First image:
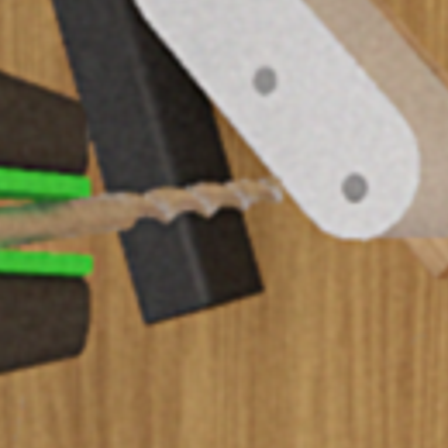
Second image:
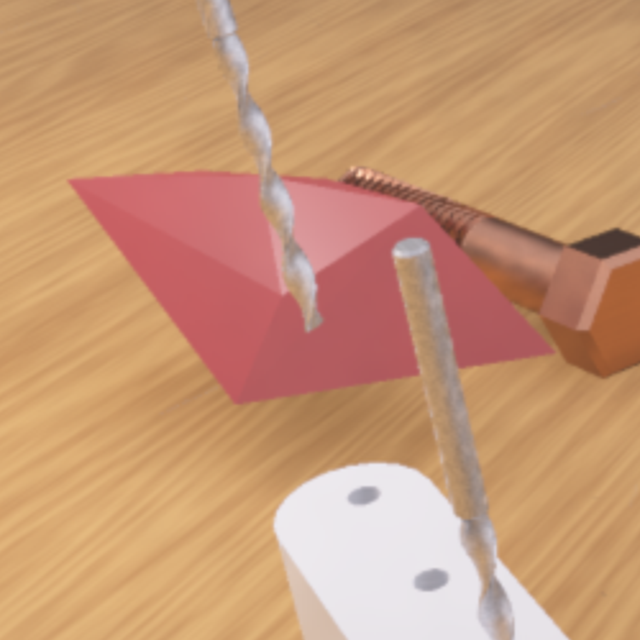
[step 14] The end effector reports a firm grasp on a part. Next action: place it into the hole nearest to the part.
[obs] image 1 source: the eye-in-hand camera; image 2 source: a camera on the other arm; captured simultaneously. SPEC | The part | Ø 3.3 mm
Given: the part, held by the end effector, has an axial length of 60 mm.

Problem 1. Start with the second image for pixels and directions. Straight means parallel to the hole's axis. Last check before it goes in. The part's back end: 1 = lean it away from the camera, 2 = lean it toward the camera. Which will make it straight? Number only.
2
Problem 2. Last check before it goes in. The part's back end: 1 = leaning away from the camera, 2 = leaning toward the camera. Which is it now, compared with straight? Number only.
1
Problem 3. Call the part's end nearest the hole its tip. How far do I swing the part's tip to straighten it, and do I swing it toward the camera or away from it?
7°, away from the camera
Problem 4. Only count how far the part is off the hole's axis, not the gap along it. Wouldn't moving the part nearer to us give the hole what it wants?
Yes
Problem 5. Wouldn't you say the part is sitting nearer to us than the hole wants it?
No
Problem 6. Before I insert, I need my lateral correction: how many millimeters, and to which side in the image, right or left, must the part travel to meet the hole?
0.8 mm, right
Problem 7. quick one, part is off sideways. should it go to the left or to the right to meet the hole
to the right
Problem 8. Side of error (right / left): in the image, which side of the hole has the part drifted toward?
Left
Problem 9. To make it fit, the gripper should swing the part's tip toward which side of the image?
Left
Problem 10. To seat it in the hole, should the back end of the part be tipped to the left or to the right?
right
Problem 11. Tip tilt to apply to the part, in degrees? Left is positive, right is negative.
+3°
